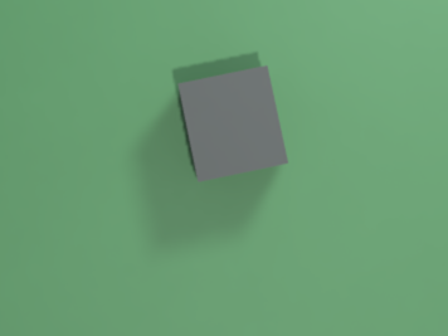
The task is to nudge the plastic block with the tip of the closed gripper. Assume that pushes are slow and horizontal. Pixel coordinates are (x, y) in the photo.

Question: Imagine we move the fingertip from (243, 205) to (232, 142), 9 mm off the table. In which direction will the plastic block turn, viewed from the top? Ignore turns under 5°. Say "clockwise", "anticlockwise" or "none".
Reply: none
